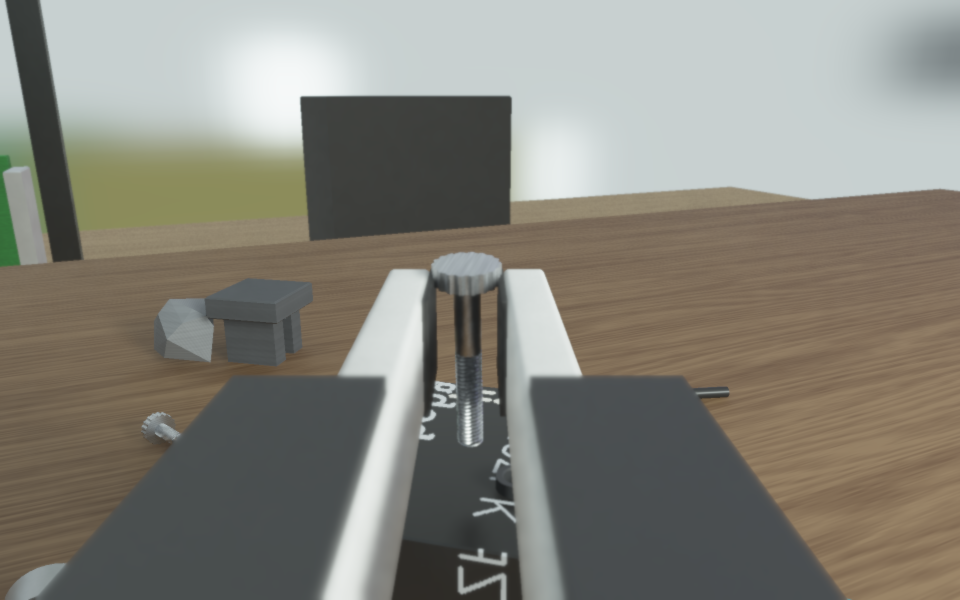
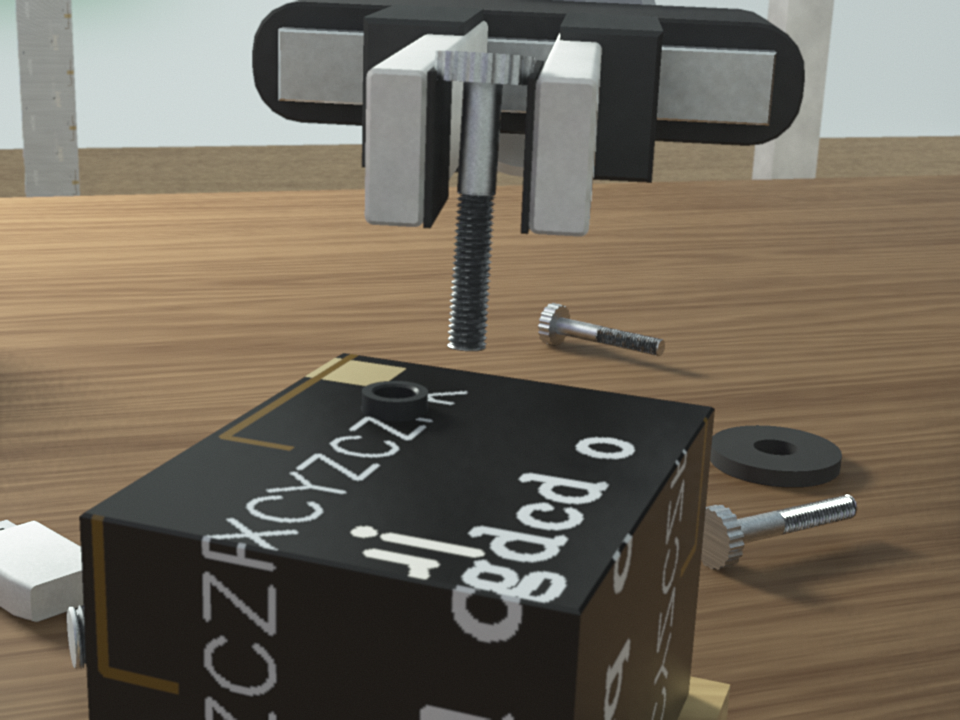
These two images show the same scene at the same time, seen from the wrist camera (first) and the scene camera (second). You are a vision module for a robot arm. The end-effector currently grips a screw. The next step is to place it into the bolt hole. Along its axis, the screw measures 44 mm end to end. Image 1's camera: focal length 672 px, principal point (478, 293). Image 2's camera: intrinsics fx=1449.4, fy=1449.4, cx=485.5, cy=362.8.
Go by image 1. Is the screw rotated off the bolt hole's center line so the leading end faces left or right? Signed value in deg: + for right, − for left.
1
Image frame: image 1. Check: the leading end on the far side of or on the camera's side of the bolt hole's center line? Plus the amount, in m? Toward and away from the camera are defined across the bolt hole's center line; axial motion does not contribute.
0.001 m to the far side
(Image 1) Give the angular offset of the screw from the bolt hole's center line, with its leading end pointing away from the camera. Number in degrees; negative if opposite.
7
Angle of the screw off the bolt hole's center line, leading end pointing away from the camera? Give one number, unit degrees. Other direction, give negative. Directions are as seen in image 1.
7
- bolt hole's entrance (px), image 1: (517, 475)
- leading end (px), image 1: (470, 440)
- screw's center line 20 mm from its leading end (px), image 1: (468, 364)
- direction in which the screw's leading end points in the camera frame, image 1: [0.01, 0.92, 0.39]
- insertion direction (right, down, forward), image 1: [0.00, 0.96, 0.28]
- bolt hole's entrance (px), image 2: (395, 391)
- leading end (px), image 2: (466, 348)
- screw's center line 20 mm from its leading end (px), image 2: (474, 215)
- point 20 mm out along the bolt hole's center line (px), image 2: (397, 264)
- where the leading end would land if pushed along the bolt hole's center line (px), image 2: (464, 399)
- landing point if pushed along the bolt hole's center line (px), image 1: (470, 471)
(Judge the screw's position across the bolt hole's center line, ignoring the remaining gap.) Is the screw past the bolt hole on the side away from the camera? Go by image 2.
No
